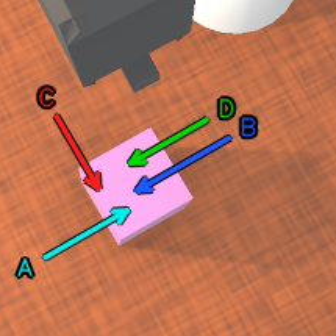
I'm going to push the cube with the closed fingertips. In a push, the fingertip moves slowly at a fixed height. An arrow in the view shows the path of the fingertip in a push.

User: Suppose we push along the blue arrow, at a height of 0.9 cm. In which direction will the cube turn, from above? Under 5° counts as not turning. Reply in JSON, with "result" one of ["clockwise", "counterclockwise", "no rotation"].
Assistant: {"result": "no rotation"}
